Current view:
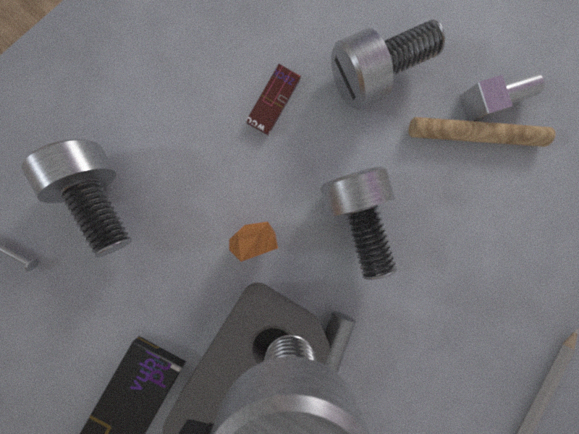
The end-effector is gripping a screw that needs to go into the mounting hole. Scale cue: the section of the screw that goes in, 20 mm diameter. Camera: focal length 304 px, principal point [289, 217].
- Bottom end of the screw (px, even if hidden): [290, 359]
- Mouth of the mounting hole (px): [273, 350]
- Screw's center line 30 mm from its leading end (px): [290, 409]
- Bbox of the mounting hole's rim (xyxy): [251, 329, 294, 372]
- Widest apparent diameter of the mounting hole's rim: 43 px
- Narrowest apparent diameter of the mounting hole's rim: 42 px
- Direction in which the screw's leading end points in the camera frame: [0.00, 0.00, 1.00]
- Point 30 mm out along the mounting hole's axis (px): [272, 382]
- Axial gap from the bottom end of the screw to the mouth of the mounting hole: 37.2 mm
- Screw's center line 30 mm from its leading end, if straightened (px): [295, 407]
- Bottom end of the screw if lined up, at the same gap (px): [272, 391]
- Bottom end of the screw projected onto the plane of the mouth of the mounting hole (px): [286, 326]
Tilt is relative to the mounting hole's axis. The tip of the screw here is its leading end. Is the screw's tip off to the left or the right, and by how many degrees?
The right, 3°
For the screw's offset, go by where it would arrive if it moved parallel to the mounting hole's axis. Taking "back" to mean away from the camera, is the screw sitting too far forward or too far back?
too far forward
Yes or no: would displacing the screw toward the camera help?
No
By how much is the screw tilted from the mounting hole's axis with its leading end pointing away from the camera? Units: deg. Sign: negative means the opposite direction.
-1
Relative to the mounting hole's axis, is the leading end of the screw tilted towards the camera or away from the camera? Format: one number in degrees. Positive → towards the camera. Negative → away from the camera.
1
